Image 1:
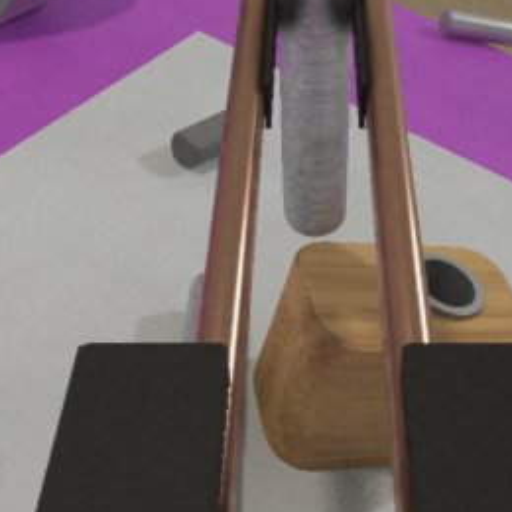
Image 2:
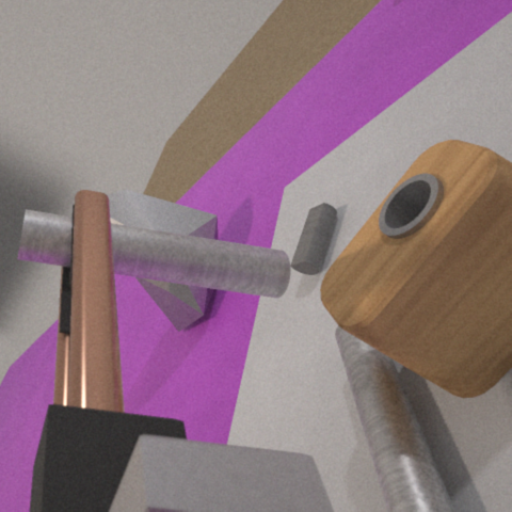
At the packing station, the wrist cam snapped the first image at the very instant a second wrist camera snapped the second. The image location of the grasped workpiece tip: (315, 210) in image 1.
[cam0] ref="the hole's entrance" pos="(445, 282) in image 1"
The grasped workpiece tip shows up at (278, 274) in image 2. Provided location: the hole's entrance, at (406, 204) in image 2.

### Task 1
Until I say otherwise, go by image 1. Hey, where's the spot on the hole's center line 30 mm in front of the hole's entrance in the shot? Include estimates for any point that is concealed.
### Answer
(490, 179)
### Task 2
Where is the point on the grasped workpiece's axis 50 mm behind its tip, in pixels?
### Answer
(315, 38)
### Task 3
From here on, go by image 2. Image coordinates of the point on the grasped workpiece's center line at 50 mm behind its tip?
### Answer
(113, 248)
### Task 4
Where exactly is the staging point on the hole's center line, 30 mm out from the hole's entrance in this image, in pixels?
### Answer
(312, 146)
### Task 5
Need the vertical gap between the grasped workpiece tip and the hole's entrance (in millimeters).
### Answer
12.9 mm
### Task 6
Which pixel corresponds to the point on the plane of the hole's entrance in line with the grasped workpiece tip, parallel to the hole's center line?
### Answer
(314, 295)
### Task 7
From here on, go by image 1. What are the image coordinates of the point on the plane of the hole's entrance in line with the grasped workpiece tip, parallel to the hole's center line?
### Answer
(298, 255)
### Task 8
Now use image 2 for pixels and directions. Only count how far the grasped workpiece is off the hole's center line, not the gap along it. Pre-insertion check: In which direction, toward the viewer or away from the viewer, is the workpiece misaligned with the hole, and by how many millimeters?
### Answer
Away from the viewer, 10.8 mm
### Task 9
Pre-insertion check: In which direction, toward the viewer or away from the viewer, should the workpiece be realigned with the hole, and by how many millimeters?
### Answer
Toward the viewer, 10.8 mm
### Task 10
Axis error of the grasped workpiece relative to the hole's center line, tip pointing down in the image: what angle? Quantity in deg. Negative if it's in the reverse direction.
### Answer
-20
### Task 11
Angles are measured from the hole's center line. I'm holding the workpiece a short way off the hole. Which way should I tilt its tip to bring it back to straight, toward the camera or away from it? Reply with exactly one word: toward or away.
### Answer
toward
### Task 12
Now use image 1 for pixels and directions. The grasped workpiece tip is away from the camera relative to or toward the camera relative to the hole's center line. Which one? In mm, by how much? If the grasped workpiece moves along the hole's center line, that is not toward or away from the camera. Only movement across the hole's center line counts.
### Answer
Toward, 14.6 mm
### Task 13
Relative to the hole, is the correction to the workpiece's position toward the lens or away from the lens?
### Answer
Away from the lens
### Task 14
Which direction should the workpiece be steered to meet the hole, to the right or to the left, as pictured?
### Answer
It should be steered to the right.
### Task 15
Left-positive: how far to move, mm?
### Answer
-33.5 mm
